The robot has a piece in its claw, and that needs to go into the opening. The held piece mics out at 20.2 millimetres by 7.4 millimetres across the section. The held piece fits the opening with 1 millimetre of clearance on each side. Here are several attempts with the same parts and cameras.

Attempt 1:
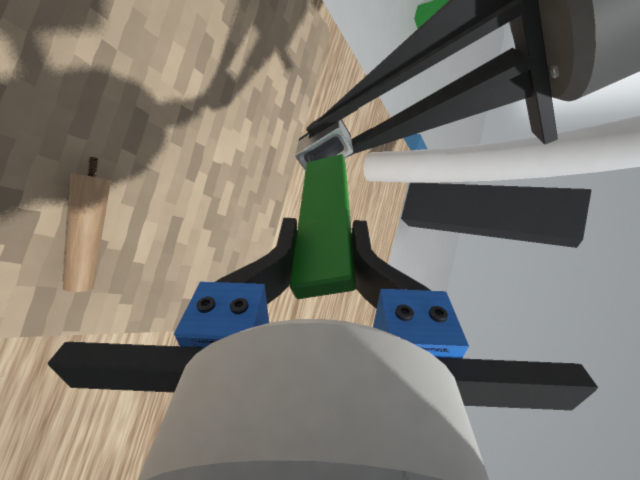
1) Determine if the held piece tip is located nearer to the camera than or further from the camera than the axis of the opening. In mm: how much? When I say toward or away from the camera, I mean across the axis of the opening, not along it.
further, 3 mm
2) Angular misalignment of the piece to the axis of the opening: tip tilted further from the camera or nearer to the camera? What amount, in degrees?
nearer, 2 degrees
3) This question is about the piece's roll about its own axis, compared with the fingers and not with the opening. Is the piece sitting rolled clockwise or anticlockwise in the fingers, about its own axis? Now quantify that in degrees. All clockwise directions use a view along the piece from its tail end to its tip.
anticlockwise, 17 degrees

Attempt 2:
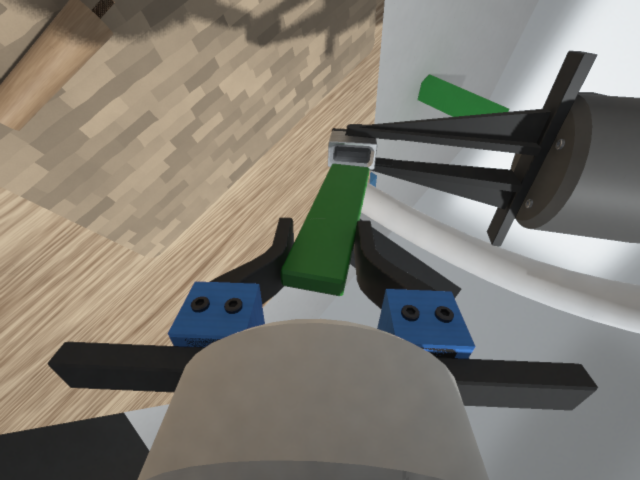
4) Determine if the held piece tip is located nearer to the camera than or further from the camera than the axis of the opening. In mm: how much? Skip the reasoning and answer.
0 mm
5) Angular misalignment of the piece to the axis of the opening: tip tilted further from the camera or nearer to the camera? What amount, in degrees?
0 degrees
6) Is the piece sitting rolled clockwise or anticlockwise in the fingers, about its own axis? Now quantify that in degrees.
0 degrees

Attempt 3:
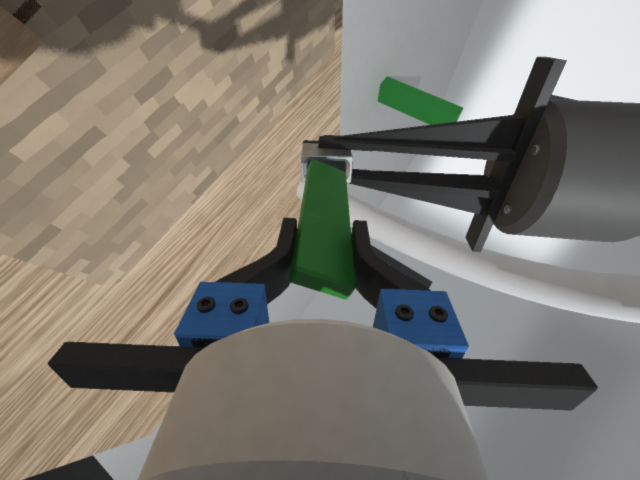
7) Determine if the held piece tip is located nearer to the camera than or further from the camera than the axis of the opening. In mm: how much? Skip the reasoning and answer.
nearer, 2 mm
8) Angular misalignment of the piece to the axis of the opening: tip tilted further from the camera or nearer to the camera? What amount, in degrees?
0 degrees
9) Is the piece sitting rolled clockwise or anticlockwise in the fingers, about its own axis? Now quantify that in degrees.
clockwise, 21 degrees
